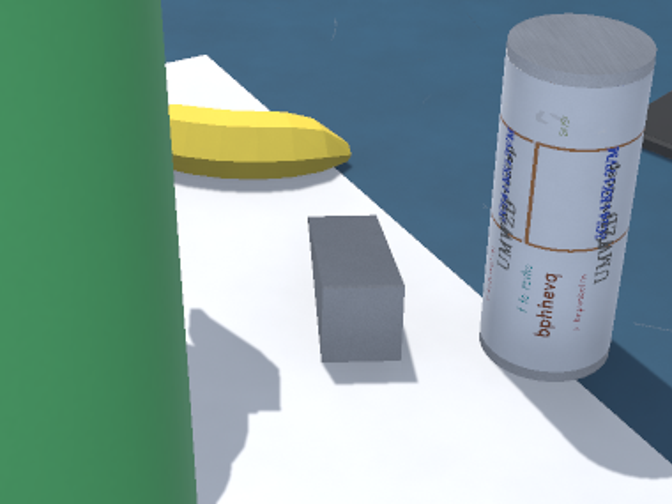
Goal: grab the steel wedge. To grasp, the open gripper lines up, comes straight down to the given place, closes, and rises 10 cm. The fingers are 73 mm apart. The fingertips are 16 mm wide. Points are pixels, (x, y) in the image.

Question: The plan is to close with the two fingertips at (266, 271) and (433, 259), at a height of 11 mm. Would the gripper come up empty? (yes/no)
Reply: no
